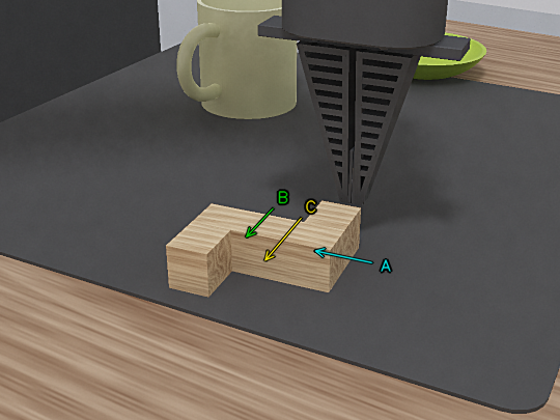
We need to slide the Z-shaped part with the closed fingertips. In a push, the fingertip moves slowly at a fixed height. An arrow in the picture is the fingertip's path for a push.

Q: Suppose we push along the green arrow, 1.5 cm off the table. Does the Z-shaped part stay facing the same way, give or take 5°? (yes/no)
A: no
